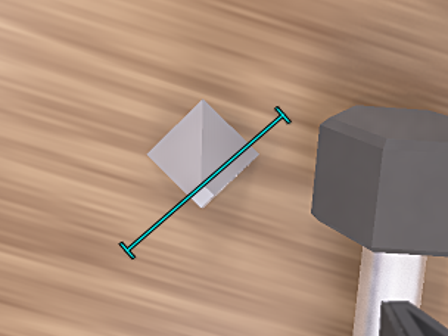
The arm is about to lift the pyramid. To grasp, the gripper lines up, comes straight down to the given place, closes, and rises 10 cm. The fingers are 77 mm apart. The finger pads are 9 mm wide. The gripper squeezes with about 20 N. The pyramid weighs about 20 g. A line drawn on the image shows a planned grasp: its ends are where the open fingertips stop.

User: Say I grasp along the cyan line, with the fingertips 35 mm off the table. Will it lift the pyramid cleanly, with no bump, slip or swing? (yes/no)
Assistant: yes
